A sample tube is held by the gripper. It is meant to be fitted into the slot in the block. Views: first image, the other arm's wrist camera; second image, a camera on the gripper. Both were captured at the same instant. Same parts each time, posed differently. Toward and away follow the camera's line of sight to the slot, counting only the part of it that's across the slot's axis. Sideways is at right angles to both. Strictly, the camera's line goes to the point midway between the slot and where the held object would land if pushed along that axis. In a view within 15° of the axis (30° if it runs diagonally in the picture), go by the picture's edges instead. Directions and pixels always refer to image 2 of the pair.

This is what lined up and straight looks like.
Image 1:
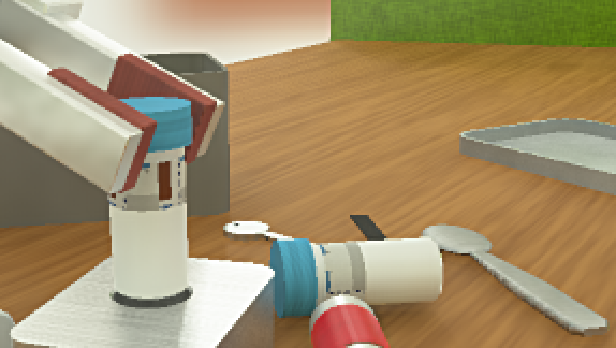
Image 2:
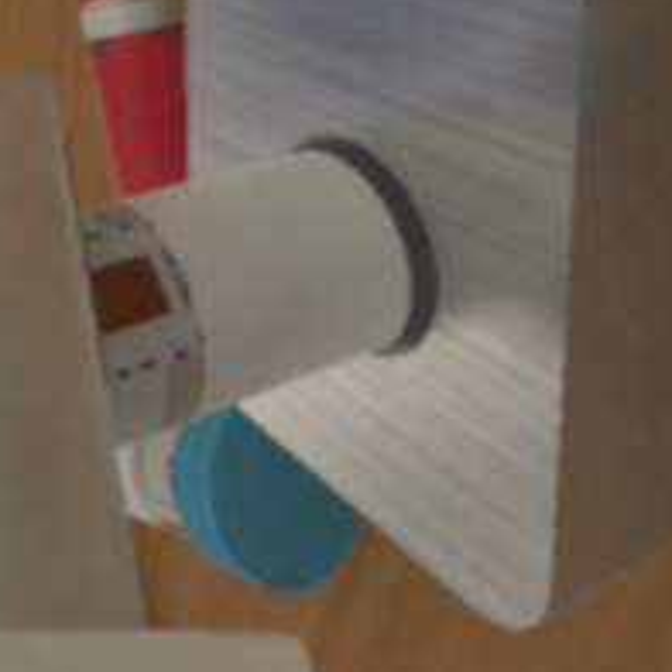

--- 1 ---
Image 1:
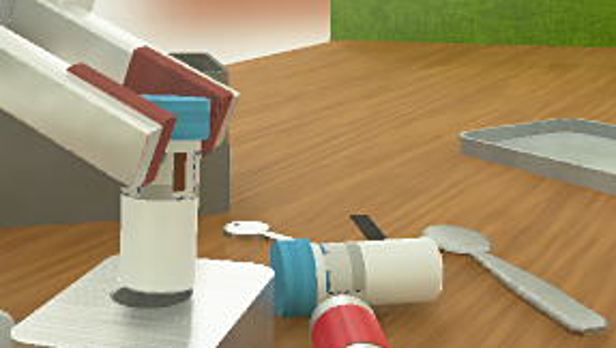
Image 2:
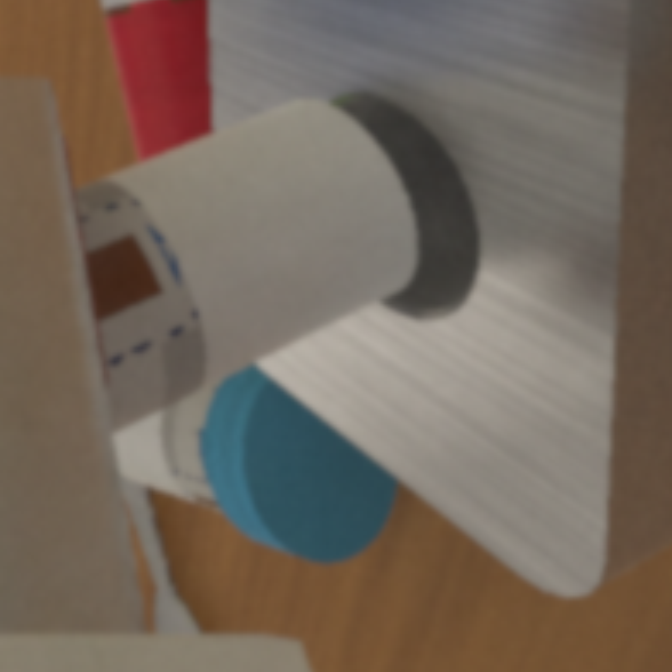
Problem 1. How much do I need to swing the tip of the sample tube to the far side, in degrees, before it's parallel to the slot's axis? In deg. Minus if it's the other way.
5

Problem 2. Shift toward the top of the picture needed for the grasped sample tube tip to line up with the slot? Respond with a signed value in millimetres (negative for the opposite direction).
-2.7

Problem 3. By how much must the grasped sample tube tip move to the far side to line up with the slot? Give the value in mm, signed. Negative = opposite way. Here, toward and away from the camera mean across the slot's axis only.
-1.4

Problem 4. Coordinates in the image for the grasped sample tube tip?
x=345, y=192

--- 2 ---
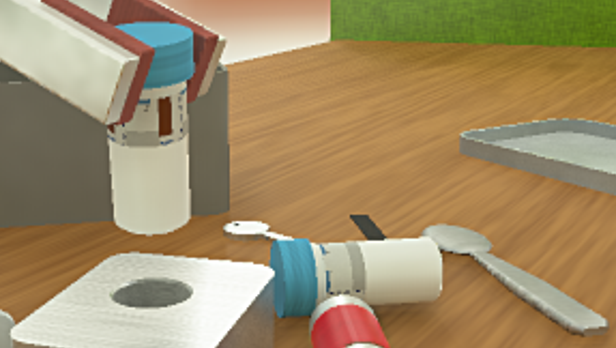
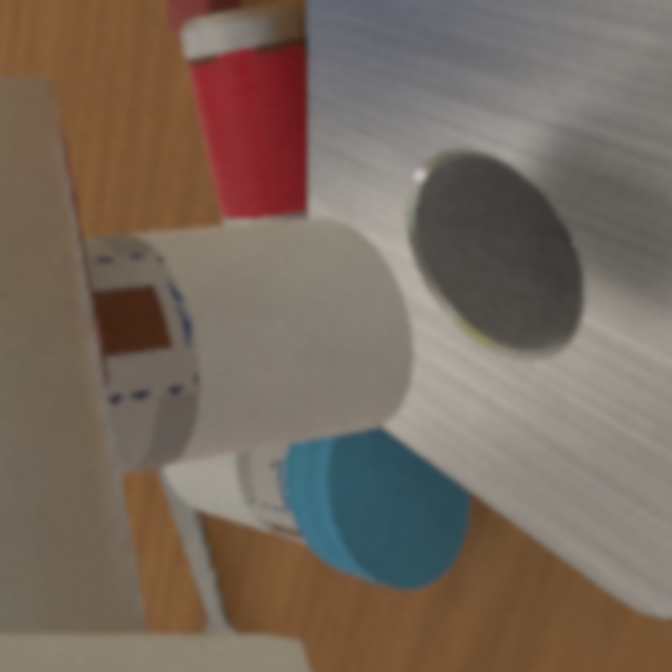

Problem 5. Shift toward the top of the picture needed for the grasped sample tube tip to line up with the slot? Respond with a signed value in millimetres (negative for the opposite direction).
1.7

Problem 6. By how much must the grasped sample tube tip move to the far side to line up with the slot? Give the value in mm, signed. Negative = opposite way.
-1.8

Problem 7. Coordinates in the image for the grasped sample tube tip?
x=344, y=319

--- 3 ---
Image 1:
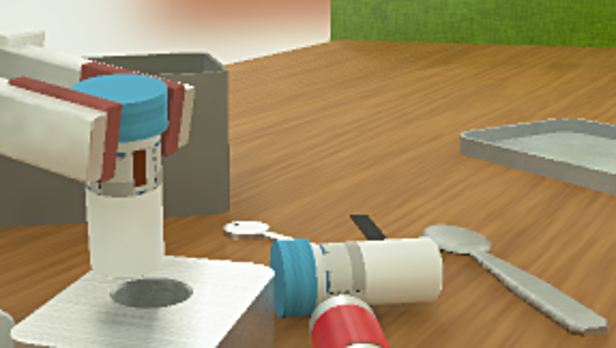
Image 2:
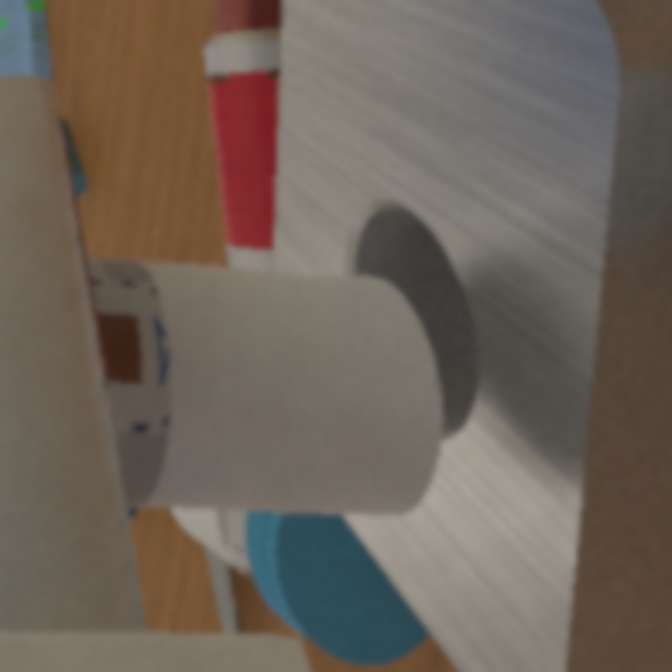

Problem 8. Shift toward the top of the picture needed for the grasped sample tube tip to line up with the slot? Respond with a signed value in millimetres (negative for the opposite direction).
7.8

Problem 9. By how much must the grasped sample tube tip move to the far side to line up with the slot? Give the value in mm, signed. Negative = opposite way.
6.2

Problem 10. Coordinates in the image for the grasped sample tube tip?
x=385, y=391

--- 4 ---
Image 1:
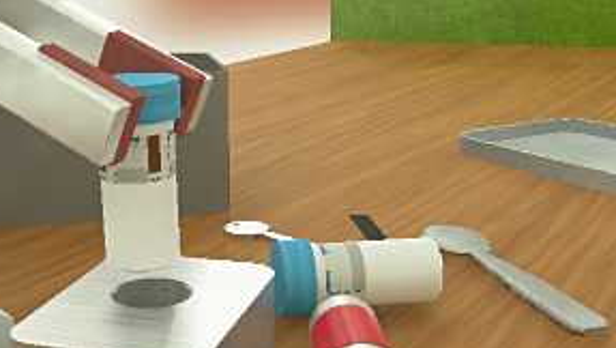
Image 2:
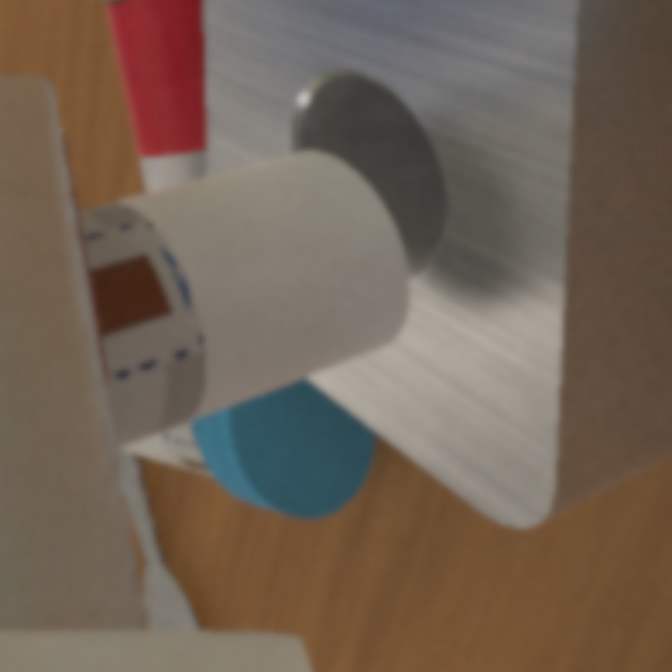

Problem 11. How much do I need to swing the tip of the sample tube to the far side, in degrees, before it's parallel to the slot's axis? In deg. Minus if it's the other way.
-1

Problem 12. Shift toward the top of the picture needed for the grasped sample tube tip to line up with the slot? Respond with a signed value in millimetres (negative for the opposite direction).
7.8

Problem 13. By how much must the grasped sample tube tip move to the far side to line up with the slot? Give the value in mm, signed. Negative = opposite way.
0.9

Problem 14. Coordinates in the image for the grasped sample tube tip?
x=338, y=247

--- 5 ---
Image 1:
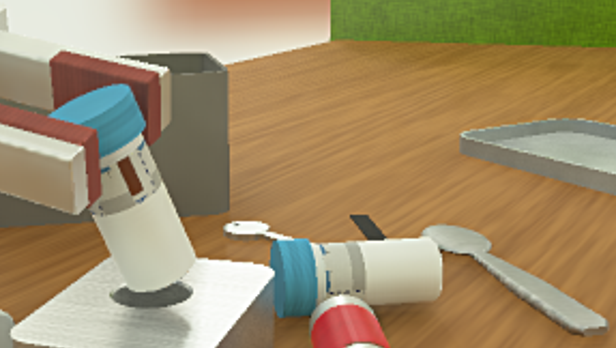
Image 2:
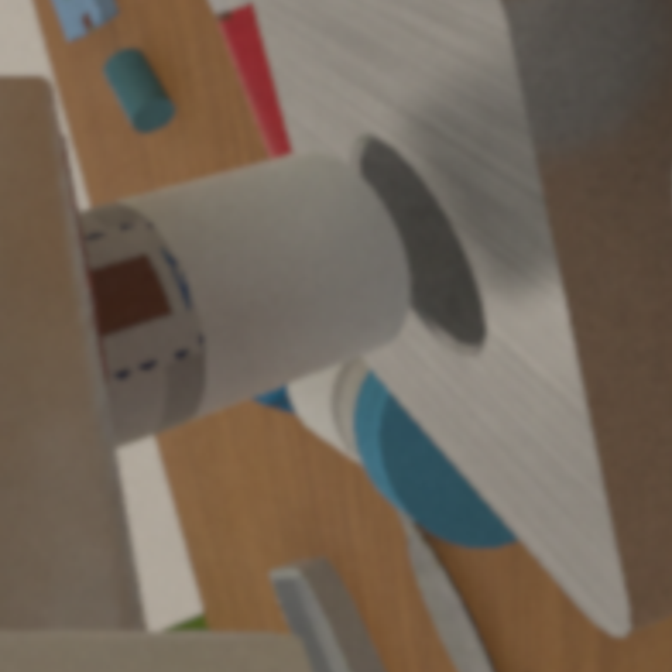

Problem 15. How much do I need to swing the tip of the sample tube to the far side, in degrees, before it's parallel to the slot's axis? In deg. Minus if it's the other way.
-22

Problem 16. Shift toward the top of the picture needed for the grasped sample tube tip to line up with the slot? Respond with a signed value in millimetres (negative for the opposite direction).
-2.6

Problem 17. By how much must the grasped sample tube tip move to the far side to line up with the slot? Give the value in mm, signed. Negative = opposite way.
-3.2

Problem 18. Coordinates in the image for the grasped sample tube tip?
x=338, y=247
